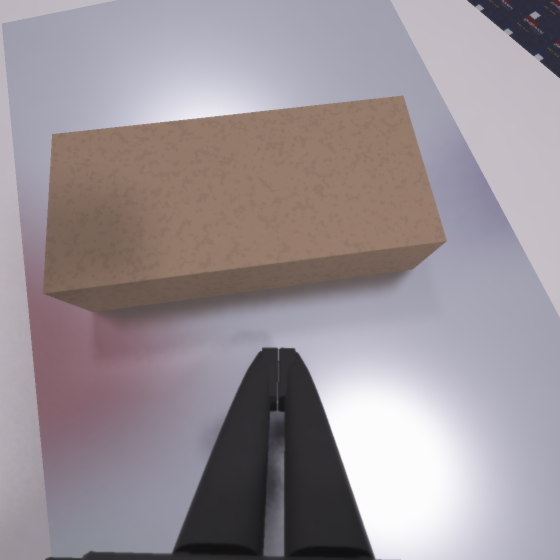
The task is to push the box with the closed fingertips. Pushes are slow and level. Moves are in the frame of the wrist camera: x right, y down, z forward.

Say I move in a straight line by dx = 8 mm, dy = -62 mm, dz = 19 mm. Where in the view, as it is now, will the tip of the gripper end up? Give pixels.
(294, 217)

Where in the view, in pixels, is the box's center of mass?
(244, 206)

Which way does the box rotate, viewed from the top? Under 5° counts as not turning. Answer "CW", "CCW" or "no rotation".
CCW

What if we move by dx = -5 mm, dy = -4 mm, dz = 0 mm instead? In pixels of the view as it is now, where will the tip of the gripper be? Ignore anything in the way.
(266, 346)

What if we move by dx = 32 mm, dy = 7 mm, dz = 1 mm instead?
(353, 371)

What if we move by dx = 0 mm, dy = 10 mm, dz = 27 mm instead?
(278, 362)

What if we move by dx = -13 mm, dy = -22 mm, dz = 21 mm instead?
(252, 301)

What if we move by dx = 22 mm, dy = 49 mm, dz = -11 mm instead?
(333, 483)

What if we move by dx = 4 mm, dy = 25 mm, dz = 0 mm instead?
(287, 412)

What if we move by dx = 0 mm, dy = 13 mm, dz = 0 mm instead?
(278, 386)
